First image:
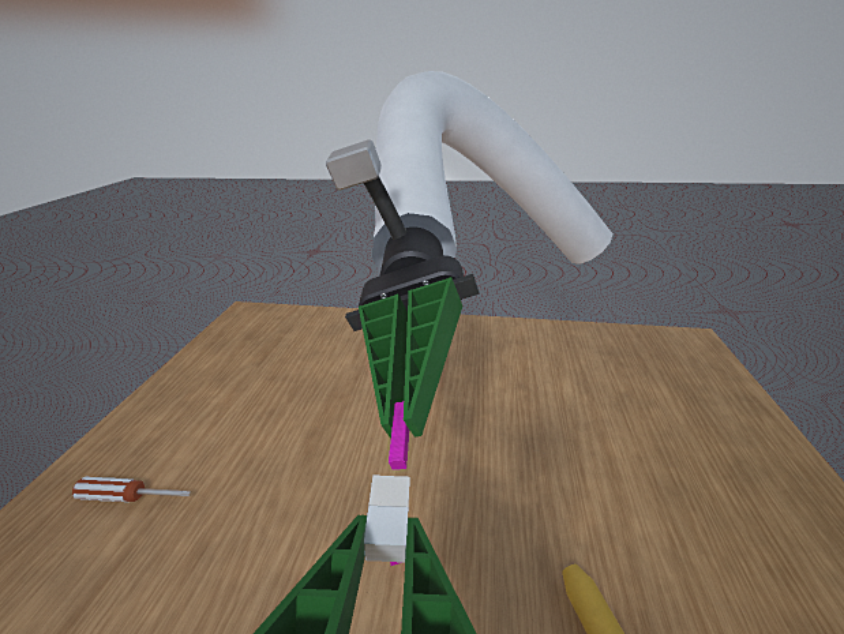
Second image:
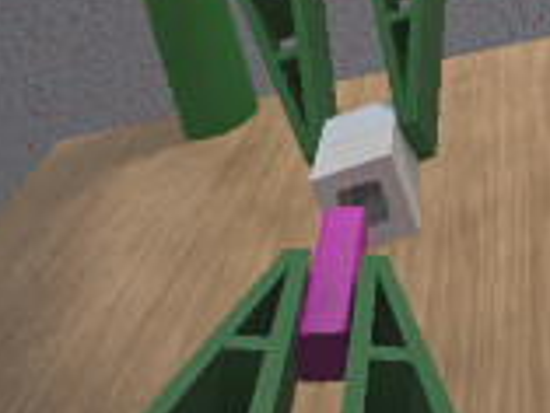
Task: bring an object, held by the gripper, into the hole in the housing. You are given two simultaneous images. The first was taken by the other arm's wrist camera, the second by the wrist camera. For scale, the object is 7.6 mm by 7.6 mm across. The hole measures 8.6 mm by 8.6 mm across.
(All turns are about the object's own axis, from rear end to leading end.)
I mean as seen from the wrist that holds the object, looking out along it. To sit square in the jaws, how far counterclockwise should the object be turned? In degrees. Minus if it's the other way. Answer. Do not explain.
-8
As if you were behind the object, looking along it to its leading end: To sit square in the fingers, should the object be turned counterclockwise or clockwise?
Clockwise
